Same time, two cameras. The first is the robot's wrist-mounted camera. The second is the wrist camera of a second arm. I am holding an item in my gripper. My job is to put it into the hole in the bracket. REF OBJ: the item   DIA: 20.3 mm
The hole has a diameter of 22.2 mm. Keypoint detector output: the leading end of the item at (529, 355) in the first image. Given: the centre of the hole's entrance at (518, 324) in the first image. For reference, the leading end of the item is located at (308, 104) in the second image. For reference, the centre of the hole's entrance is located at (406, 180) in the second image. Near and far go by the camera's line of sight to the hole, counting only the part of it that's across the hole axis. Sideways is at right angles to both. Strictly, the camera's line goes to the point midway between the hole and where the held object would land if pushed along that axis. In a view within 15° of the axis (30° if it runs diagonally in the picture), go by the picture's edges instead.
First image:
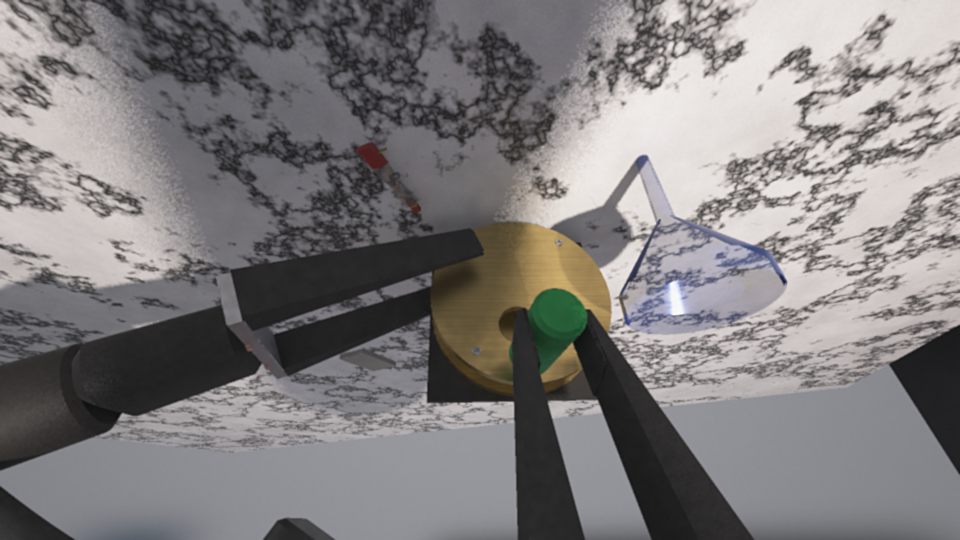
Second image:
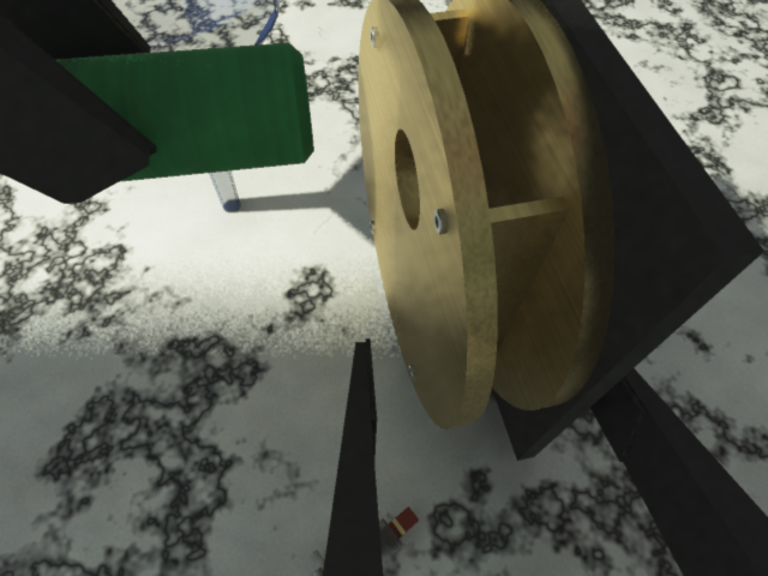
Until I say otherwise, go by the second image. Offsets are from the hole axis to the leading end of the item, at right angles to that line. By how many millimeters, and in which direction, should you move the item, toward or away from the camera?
17.1 mm away from the camera

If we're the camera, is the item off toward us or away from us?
toward us

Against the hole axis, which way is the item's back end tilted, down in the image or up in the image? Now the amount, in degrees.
3° up

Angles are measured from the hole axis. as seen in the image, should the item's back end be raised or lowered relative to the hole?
it should be lowered.

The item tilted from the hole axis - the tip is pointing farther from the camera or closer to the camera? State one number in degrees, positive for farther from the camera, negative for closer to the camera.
-2

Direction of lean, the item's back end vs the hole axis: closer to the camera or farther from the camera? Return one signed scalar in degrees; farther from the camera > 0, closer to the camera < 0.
+2

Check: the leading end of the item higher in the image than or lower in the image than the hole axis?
higher
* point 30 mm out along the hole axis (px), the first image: (528, 298)
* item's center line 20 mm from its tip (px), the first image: (540, 339)
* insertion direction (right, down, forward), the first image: [-0.07, 0.54, 0.84]
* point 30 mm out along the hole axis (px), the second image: (270, 202)
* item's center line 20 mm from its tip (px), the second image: (193, 114)
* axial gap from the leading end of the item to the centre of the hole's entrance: 19.5 mm
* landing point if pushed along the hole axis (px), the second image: (414, 89)
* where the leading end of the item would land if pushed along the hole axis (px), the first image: (522, 368)
